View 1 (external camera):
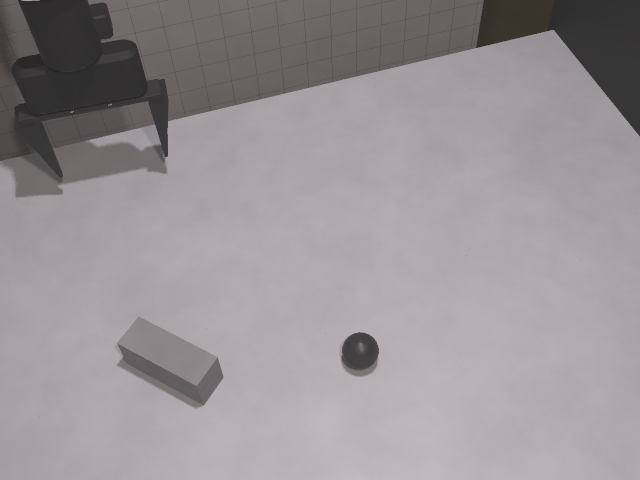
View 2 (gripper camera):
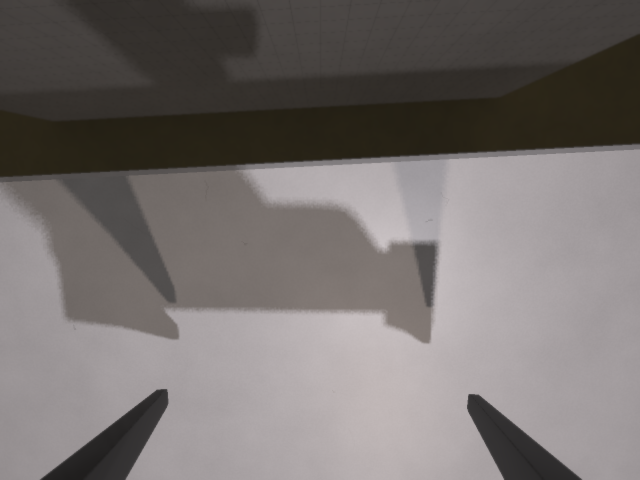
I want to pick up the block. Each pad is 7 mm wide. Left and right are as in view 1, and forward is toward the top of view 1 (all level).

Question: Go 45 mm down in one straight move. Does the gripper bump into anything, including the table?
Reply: Yes.
